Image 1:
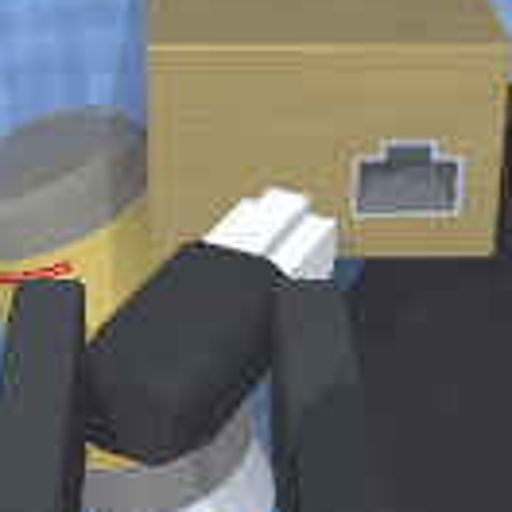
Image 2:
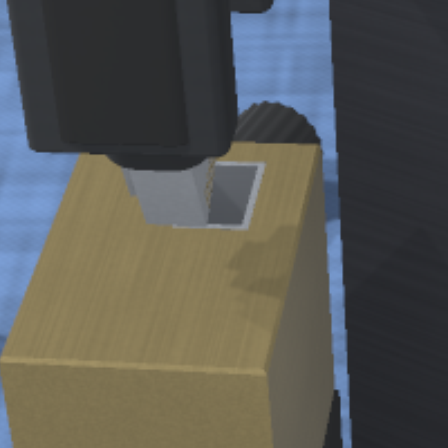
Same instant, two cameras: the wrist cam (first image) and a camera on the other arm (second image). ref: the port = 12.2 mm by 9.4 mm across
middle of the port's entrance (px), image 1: (406, 186)
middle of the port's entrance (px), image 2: (220, 194)
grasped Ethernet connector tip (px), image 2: (183, 179)
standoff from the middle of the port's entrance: 12.6 mm
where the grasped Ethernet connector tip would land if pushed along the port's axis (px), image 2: (193, 272)
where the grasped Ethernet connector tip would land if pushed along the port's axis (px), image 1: (282, 183)
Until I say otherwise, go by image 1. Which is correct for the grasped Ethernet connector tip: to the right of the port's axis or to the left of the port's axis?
left
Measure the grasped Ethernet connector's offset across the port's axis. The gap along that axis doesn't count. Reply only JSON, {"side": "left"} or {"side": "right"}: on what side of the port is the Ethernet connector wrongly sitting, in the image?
{"side": "left"}
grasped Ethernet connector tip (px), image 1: (289, 233)
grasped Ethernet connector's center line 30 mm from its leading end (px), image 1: (170, 366)
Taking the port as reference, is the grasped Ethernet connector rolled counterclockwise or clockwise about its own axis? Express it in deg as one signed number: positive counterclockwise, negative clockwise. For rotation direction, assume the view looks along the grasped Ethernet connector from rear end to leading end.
0
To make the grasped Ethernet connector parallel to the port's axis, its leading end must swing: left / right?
left
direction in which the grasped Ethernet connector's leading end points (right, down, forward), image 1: [0.46, -0.37, 0.80]
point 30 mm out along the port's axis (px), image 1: (445, 315)
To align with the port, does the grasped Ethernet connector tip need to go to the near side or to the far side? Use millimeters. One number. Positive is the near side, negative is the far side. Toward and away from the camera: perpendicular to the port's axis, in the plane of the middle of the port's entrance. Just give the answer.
-4.0
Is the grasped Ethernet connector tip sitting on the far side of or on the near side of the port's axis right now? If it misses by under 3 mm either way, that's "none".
near side
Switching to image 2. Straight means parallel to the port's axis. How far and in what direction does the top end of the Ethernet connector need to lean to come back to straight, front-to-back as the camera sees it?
27° away from the camera
